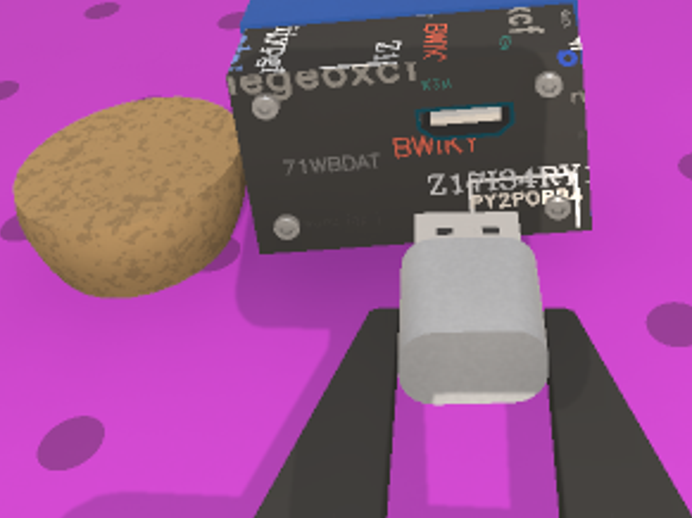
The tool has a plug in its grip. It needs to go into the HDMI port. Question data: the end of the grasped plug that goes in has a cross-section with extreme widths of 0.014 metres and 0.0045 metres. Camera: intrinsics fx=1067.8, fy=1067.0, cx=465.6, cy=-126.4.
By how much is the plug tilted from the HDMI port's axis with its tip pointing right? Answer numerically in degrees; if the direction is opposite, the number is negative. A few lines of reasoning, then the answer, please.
Tip at (466,225)
20 mm back along its center line: (471,329)
If it were straight, that would be at (466,333)
The difference has a component of 5.2 px right
At about 8.31 px/mm, that's 5.2 / 8.31 = 0.6 mm
Its back end leans asin(0.6 / 20) = 2° that way, so its tip points left
Answer: -2
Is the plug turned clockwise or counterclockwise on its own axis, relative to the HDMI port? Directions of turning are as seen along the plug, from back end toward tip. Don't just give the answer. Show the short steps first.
Across its tip, its midline runs from (415,226) to (517,224)
Matched to the HDMI port, that would run from (416,229) to (517,220)
So it's rolled about 5° clockwise
Answer: clockwise
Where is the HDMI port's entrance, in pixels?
(465,121)
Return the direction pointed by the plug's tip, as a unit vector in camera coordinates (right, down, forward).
[-0.03, -0.32, 0.95]
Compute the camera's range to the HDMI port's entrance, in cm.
17.4 cm
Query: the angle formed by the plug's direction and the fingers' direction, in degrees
3°
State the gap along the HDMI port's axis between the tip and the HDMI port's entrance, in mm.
23.6 mm
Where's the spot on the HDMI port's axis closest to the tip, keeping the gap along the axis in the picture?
(465,218)
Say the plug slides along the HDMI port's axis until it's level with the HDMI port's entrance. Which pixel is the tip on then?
(466,127)
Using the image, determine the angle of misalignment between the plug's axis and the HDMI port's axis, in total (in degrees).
3°
